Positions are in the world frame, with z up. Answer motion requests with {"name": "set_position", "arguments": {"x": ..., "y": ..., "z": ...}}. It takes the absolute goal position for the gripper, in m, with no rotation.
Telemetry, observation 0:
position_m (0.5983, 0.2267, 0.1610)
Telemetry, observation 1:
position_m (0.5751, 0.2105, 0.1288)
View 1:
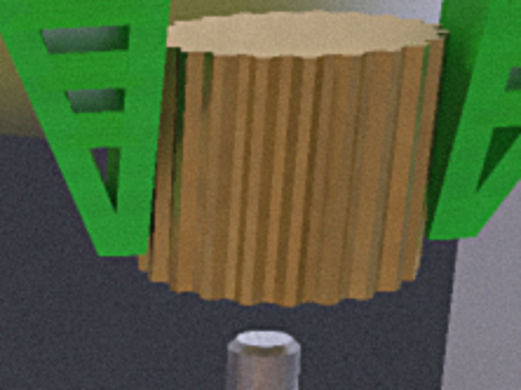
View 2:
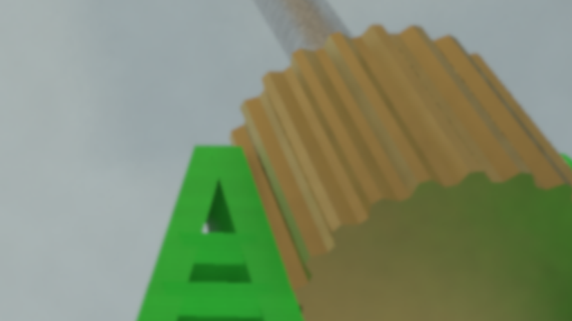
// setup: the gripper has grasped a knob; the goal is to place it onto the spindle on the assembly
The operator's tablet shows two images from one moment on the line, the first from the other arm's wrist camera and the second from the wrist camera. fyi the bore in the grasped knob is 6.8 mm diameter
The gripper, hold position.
{"name": "set_position", "arguments": {"x": 0.5751, "y": 0.2105, "z": 0.1288}}
